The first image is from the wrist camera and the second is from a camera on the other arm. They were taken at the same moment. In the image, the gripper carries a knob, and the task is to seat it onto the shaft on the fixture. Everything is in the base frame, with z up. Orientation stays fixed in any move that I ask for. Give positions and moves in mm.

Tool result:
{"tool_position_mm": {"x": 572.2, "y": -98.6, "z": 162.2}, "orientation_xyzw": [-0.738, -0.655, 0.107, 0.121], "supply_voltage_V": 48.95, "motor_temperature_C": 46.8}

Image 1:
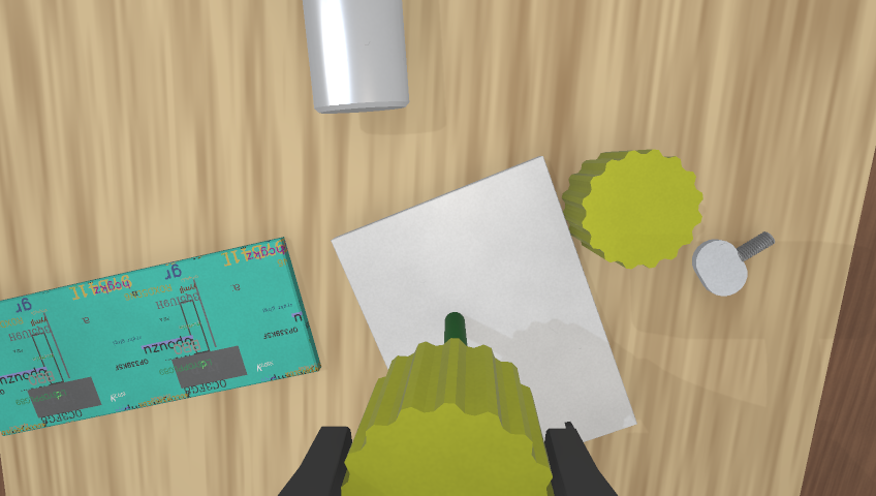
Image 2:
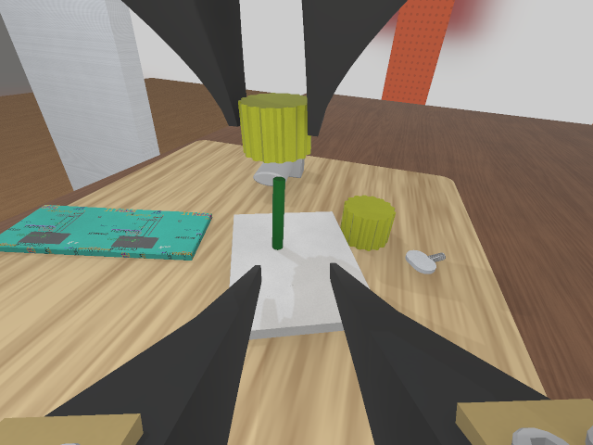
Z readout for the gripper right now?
162.2

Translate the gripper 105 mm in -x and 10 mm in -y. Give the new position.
{"x": 467.2, "y": -108.6, "z": 162.2}
